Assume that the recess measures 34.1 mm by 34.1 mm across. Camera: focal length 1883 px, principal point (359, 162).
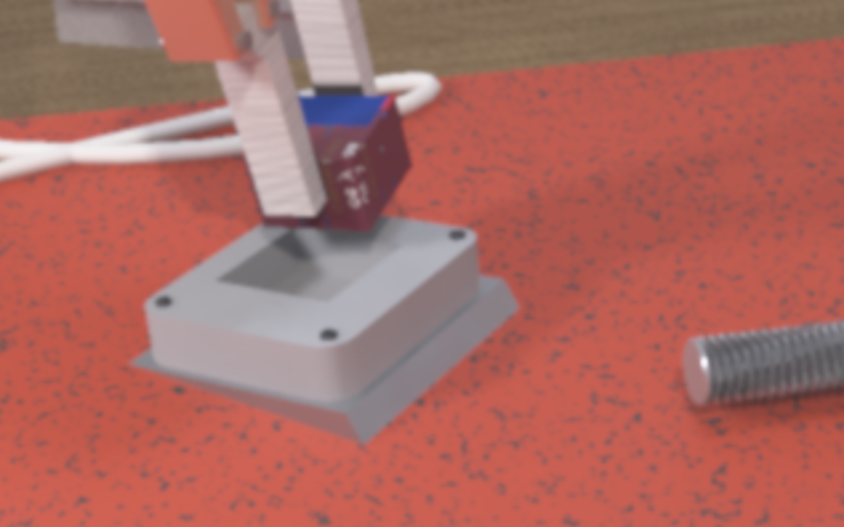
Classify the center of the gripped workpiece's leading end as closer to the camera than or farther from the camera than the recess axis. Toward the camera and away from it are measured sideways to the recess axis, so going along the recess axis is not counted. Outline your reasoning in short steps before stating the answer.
Leading end at (339, 196), recess at (309, 262)
Gap along the axis ≈ 10.5 mm
Pushed straight in, it lands at (343, 233)
Its miss has a component of 24.6 px farther from the camera
Scale that way ≈ 1.6 px/mm
Offset = 24.6 / 1.6 = 15.4 mm
Answer: Farther
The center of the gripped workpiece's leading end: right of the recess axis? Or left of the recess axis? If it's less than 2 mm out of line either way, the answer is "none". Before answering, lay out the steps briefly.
Leading end at (339, 196), recess at (309, 262)
Gap along the axis ≈ 10.5 mm
Pushed straight in, it lands at (343, 233)
Its miss has a component of 37.5 px right
Scale that way ≈ 3.95 px/mm
Offset = 37.5 / 3.95 = 9.5 mm
Answer: Right
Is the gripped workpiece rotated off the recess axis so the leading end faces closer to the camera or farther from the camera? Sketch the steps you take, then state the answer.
If it were straight, the gripped workpiece would be seen about 68° from end-on
It's seen about 59° from end-on
Its rear end leans 68 - 59 = 9° closer to the camera, so its leading end points farther from the camera
Answer: Farther
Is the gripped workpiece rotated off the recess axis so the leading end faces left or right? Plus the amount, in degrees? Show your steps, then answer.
Leading end at (339, 196)
20 mm back along its center line: (320, 129)
If it were straight, that would be at (329, 123)
The difference has a component of 9.8 px left
At about 3.99 px/mm, that's 9.8 / 3.99 = 2.5 mm
Its rear end leans asin(2.5 / 20) = 7° that way, so its leading end points right
Answer: 7° right
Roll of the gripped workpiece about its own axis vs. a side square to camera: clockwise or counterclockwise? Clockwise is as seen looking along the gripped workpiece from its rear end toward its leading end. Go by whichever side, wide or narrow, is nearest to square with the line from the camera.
Clockwise
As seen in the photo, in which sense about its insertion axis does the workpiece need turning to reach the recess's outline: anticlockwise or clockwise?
clockwise
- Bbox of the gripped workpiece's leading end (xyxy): [263, 162, 412, 231]
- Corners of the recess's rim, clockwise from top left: (214, 280), (293, 227), (403, 245), (327, 302)
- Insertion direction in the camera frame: [0.11, 0.92, 0.37]
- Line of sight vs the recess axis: 66°
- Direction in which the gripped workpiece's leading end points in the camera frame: [0.22, 0.84, 0.50]
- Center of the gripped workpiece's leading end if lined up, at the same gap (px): (304, 224)
